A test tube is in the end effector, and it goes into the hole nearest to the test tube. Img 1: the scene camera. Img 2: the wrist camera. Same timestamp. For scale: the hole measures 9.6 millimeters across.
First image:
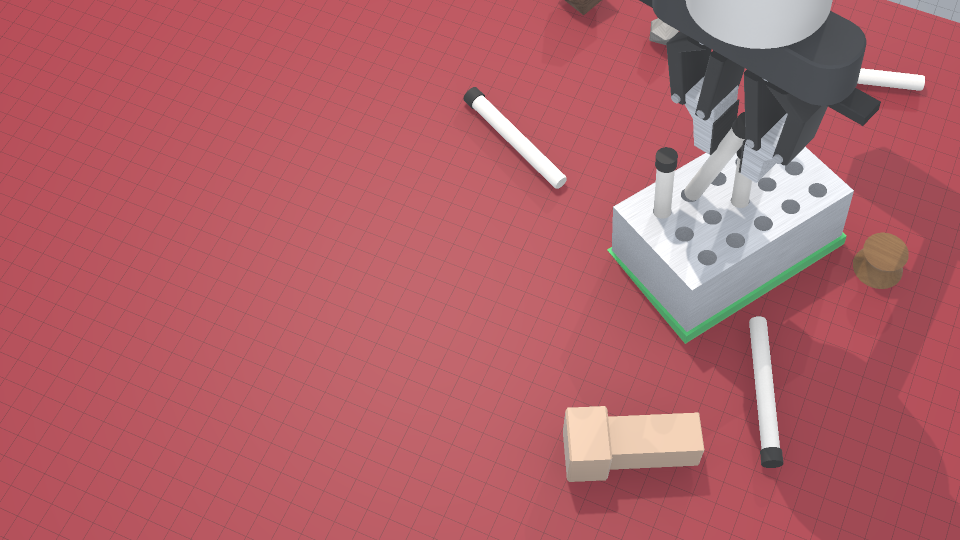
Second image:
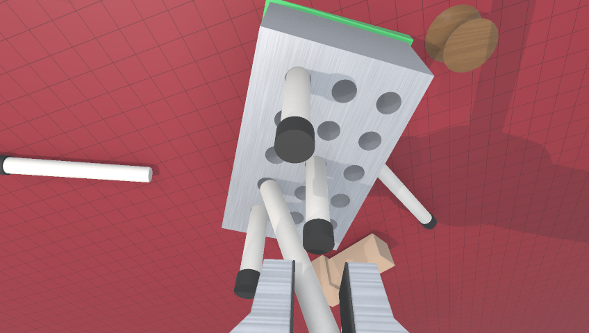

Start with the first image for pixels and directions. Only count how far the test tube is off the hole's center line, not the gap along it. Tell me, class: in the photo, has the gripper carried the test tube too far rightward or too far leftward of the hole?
It has carried it too far rightward.
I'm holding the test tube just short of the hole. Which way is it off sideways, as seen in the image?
Right.
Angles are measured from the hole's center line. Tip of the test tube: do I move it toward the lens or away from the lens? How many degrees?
Toward the lens, 11.4°
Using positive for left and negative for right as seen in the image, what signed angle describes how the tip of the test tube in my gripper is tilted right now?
15.9°
